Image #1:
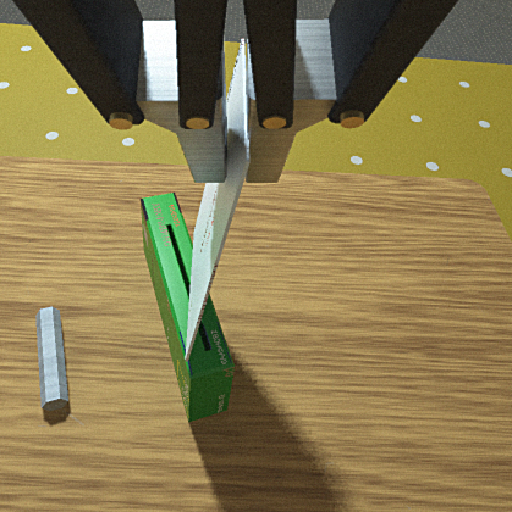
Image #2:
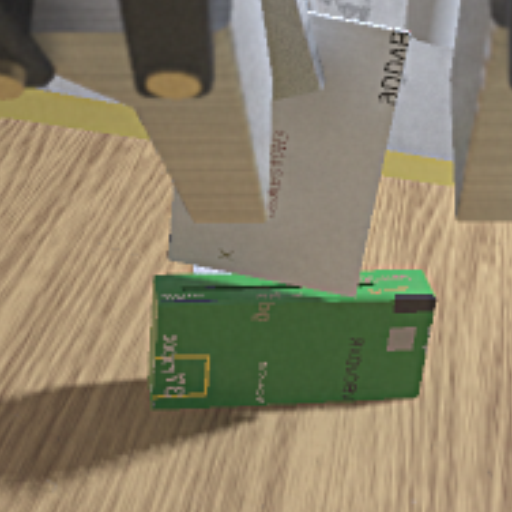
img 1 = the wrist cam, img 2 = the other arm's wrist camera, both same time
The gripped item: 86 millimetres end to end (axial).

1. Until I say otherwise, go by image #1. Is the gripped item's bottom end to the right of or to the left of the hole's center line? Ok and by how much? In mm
1.7 mm right
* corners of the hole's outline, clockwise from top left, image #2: (184, 286), (370, 282), (371, 285), (185, 289)
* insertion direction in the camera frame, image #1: [-0.06, 0.72, 0.69]
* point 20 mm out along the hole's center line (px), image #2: (286, 225)
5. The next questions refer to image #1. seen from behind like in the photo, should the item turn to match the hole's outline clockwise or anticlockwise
anticlockwise
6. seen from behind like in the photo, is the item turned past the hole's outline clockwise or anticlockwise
clockwise
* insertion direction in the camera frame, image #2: [-0.12, 0.88, 0.47]
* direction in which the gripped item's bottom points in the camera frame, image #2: [-0.14, 0.80, 0.58]
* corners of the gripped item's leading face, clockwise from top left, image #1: (193, 234), (195, 234), (188, 357), (185, 357)
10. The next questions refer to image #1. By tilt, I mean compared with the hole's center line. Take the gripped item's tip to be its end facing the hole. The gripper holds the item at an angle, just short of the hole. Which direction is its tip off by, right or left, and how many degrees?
Left, 8 degrees
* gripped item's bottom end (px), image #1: (191, 289)
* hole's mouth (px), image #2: (279, 286)
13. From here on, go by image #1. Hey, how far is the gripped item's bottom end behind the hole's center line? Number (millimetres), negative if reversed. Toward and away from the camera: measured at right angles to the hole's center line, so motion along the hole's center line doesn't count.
-5.4
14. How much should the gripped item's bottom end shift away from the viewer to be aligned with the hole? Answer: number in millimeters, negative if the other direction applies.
+5.4
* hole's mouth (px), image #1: (186, 281)
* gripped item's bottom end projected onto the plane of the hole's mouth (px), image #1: (191, 293)
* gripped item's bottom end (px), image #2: (261, 278)
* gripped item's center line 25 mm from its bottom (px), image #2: (271, 209)
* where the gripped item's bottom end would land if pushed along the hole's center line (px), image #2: (260, 286)
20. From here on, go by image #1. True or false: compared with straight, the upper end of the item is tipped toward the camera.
False
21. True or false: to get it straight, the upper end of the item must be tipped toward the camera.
True
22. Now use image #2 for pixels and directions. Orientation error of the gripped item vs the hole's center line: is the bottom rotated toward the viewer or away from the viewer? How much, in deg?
8° away
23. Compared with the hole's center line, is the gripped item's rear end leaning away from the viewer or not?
no
